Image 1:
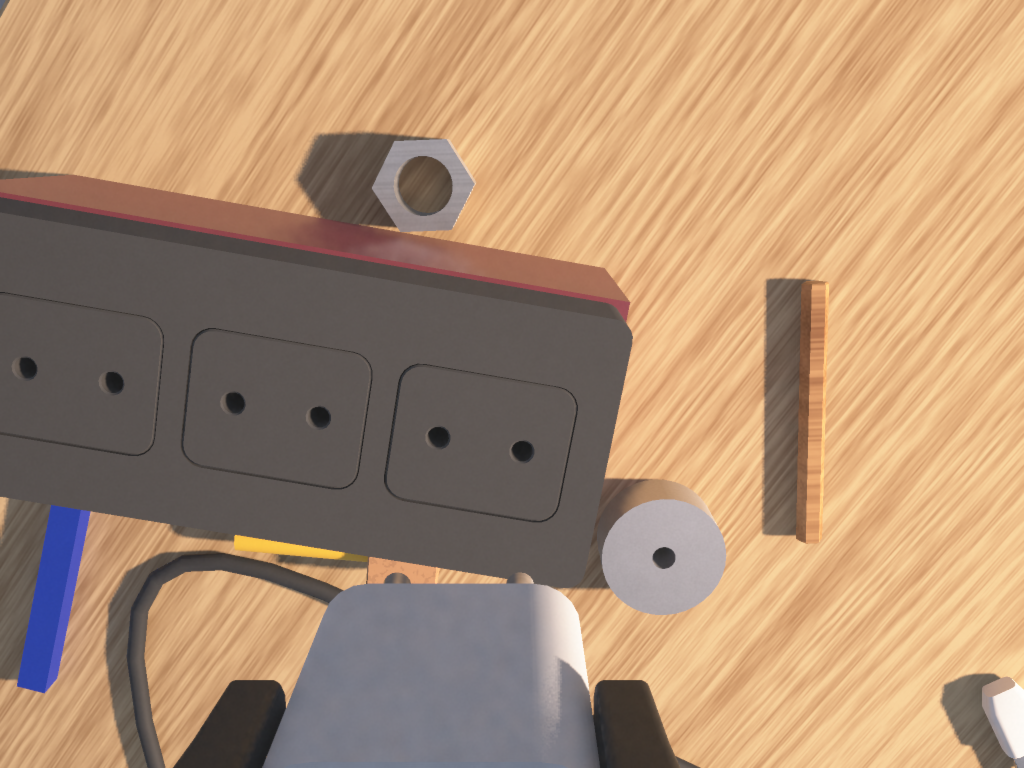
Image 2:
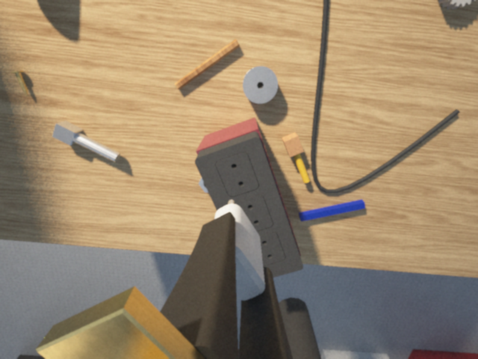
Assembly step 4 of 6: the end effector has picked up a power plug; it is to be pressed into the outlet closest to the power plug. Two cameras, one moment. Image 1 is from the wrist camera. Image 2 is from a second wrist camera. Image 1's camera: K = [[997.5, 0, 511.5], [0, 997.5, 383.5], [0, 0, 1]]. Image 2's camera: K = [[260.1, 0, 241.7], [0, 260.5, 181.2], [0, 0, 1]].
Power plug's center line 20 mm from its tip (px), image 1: (451, 647)

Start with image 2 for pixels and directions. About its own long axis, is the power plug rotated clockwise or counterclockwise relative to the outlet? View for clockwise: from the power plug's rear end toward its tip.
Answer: Counterclockwise

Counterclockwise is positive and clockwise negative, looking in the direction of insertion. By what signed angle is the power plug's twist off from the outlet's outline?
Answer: +10°
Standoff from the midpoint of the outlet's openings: 69.4 mm
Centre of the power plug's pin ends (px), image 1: (458, 584)
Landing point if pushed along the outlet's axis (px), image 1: (474, 450)
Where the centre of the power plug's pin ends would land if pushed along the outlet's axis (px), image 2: (239, 175)
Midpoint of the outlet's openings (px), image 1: (479, 444)
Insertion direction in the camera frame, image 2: [0.00, -0.39, 0.92]
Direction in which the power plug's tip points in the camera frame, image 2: [0.00, -0.39, 0.92]
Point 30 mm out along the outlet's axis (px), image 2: (237, 188)

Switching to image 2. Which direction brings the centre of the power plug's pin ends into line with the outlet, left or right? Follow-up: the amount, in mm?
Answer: 1.8 mm left

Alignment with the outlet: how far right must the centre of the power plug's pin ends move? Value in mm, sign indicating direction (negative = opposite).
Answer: -1.8
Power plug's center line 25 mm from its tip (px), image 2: (237, 233)
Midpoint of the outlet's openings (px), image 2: (237, 175)
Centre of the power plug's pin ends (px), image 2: (238, 212)
